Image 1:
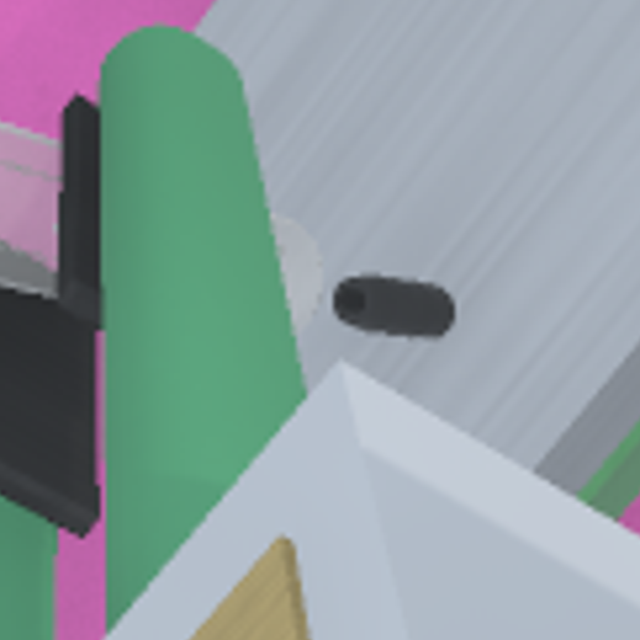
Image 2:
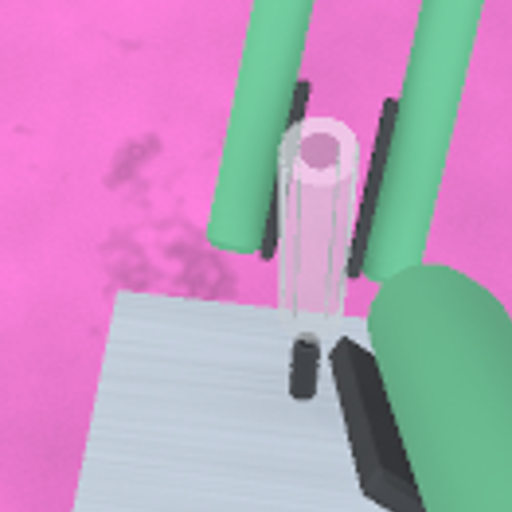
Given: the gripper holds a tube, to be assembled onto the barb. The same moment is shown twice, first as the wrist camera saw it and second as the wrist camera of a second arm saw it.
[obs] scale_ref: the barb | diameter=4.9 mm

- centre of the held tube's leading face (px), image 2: (310, 312)
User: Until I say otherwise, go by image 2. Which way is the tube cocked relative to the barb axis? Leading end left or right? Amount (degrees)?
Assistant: 1 degree right
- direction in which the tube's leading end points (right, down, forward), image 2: [0.04, 0.34, 0.94]
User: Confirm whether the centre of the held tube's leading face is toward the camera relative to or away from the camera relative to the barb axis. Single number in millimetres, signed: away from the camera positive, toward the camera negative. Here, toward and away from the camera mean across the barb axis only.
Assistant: -1.6
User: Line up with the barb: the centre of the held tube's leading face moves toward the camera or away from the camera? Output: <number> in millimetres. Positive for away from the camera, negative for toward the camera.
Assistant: 1.6
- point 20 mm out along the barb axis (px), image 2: (312, 271)
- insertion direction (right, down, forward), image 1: [0.58, 0.20, 0.79]
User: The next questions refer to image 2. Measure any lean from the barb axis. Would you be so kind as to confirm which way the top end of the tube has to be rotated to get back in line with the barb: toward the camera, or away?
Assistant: Away
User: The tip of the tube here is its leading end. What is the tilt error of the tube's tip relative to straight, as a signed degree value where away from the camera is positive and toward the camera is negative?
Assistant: +8°
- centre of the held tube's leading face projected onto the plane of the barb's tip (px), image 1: (337, 291)
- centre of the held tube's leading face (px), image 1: (271, 281)
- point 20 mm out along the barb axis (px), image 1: (227, 284)
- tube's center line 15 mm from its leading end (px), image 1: (151, 247)
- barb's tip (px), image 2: (306, 341)
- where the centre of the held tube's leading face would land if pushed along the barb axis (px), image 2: (307, 350)
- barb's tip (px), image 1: (352, 301)
